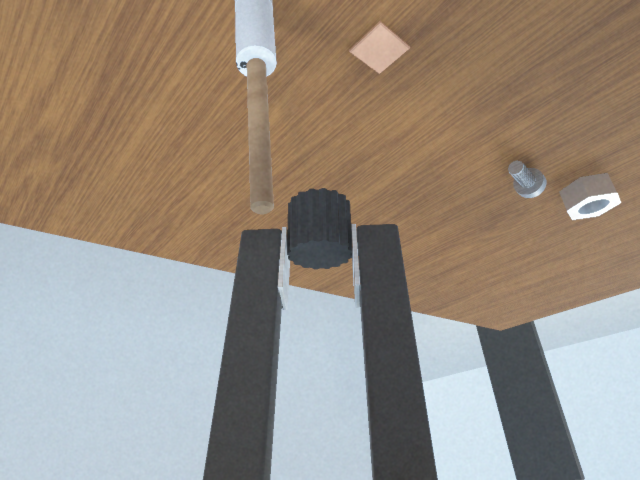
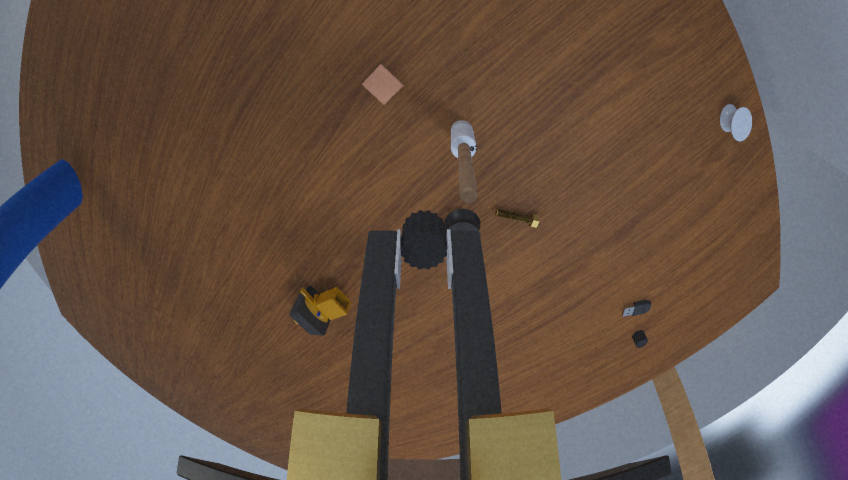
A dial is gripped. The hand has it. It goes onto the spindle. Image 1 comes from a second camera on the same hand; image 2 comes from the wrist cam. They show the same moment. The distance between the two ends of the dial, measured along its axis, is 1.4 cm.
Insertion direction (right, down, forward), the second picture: [0.08, -0.56, 0.82]
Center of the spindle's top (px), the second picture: [468, 196]
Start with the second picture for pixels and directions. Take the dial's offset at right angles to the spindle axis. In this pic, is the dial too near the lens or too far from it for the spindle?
Too far
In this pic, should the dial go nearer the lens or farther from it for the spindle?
Nearer
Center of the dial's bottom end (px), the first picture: [319, 205]
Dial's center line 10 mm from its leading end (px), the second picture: [424, 244]
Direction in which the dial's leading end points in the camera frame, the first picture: [-0.01, -0.88, 0.47]
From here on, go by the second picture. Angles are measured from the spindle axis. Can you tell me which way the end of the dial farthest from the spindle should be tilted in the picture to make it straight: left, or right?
Left
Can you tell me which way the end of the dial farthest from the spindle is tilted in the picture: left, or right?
Right
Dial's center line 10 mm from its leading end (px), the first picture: [319, 239]
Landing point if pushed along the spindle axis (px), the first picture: [316, 182]
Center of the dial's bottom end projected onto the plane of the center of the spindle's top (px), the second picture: [425, 218]
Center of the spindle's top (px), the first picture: [262, 210]
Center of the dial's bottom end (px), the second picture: [424, 228]
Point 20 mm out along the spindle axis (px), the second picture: [471, 224]
